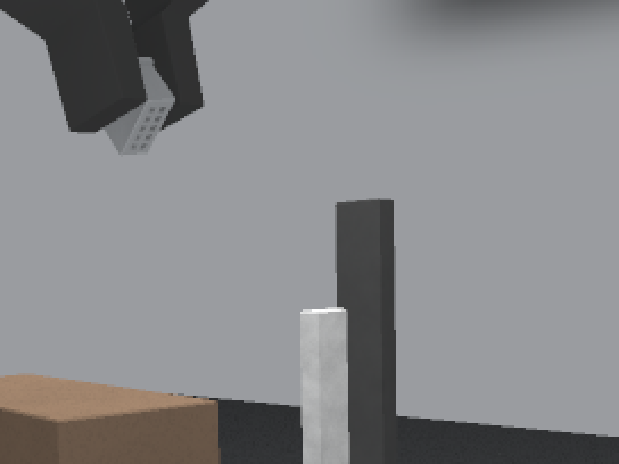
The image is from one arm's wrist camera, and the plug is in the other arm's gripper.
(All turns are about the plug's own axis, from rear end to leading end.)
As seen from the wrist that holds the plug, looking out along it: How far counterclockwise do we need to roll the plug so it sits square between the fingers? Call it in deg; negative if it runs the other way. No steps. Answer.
10

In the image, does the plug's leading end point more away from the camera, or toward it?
toward

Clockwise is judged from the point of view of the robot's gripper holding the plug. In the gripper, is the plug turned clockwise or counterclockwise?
clockwise

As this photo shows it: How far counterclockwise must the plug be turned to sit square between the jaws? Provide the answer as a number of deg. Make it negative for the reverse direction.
-10
